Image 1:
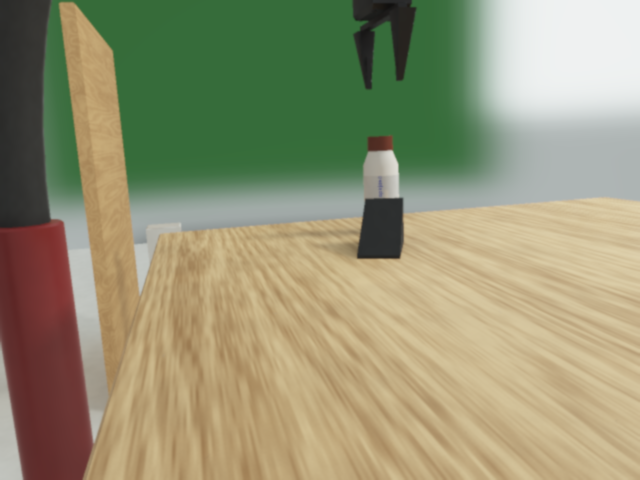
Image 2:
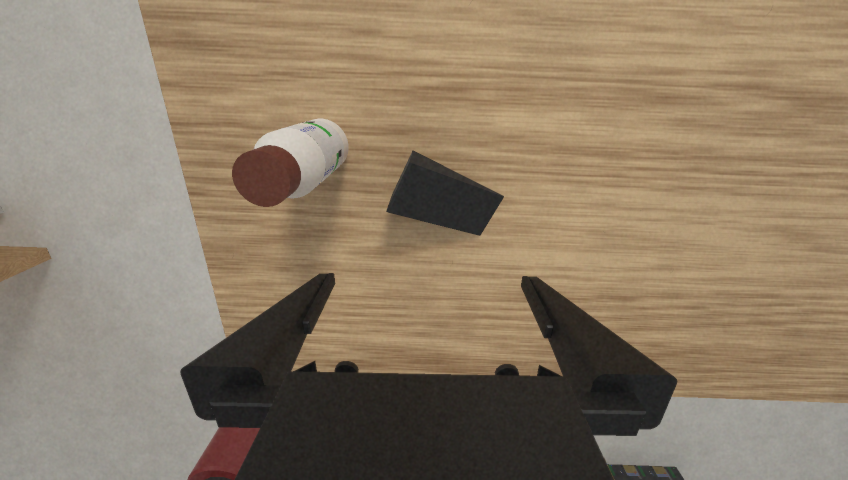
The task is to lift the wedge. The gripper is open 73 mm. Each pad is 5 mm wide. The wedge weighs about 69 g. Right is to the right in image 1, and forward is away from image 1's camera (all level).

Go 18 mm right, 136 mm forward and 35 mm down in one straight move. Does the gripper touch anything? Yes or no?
No
